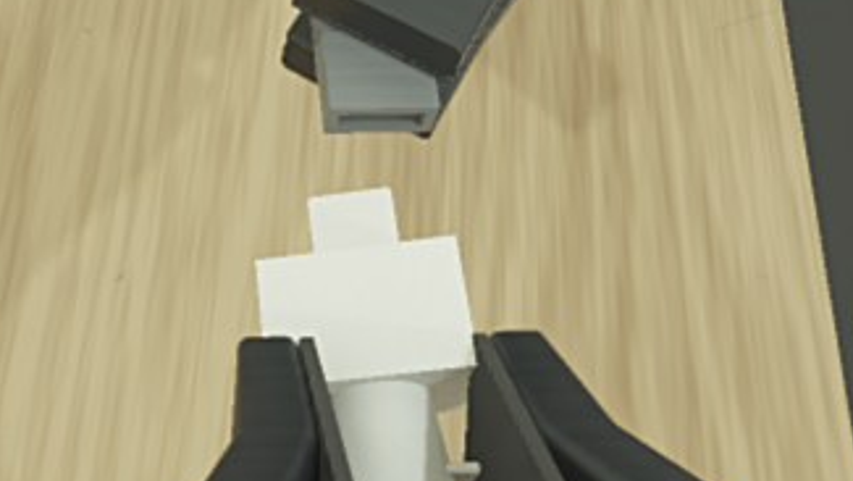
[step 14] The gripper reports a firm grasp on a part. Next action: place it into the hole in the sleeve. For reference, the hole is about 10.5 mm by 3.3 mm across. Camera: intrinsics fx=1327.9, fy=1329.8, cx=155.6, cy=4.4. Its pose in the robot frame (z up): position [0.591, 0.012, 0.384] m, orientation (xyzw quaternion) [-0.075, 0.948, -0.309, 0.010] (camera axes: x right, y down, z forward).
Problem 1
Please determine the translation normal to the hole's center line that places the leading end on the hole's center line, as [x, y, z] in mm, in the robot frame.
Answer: [-4.1, -0.6, 3.8]

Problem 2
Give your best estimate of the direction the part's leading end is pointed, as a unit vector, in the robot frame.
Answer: [0.19, -0.98, 0.02]

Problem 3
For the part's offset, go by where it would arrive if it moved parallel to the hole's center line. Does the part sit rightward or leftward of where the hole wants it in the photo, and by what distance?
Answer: Leftward, 4.8 mm

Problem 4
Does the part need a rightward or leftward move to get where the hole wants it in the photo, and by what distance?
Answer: Rightward, 4.8 mm

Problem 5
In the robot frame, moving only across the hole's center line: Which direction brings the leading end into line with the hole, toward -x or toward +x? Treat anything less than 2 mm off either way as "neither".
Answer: -x

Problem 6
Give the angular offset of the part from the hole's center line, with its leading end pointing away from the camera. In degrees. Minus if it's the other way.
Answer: 1

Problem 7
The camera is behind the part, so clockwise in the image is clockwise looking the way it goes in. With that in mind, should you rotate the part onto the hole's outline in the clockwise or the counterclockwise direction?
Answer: Rotate it in the clockwise direction.

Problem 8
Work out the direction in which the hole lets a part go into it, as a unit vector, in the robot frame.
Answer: [0.18, -0.98, 0.04]

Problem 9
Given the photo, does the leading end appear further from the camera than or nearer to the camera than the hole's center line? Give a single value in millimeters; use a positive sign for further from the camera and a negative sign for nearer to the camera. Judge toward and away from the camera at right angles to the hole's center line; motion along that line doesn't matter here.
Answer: 2.9

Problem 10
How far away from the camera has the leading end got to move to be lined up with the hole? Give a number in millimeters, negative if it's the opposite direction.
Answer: -2.9

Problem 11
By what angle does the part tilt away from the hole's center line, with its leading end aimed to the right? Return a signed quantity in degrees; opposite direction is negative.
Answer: -1

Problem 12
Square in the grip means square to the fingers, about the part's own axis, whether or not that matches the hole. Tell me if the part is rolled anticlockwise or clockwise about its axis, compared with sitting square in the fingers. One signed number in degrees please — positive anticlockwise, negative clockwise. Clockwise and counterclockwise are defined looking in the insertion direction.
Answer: 13
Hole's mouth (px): (380, 120)
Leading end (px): (349, 197)
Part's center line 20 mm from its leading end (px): (372, 360)
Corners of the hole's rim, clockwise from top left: (339, 115), (426, 113), (421, 126), (336, 128)
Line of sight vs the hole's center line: 62°
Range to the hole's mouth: 16.4 cm
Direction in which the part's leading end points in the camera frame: [-0.04, -0.82, 0.57]
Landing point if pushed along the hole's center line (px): (342, 135)
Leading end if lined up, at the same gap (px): (389, 183)
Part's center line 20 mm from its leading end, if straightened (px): (368, 361)
